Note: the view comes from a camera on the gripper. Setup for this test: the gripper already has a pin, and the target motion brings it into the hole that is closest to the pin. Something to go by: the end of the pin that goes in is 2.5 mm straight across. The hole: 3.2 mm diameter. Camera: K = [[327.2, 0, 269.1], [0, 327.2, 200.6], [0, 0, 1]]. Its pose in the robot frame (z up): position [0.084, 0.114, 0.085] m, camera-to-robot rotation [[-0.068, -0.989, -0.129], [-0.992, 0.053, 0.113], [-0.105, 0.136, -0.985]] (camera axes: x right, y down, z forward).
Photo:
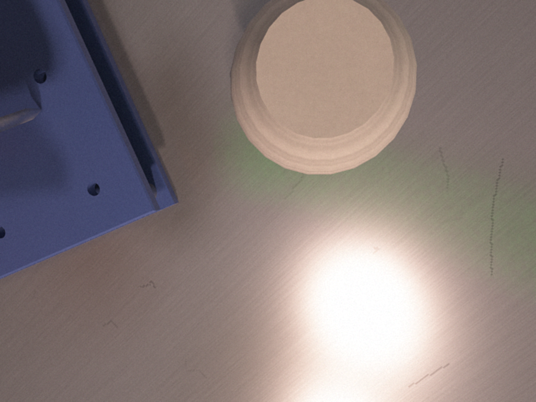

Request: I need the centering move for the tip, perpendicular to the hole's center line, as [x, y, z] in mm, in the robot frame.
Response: [7.2, -0.9, 0.0]

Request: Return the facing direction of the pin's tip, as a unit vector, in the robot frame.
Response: [0.37, 0.01, -0.93]

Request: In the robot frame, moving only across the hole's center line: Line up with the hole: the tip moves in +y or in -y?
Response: -y

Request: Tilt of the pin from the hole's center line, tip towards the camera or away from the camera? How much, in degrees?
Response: 7.2° away

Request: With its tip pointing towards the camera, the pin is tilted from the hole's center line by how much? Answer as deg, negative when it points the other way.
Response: -7.2

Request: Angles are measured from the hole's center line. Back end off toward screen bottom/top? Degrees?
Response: Toward screen bottom, 20.7°

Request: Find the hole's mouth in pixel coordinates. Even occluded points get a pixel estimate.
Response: [40, 76]

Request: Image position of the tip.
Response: [40, 109]

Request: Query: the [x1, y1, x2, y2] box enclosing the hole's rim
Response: [33, 68, 46, 83]

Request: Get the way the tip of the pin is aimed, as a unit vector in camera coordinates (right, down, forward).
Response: [0.06, -0.49, 0.87]

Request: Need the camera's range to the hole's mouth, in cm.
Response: 9.4 cm

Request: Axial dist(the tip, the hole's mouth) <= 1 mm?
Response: yes

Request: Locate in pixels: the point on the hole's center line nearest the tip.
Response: [39, 76]

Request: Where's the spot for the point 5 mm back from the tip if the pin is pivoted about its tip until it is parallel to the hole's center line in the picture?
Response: [21, 106]

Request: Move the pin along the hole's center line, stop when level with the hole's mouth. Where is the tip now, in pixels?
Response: [41, 109]

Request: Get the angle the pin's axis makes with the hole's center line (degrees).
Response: 21.8
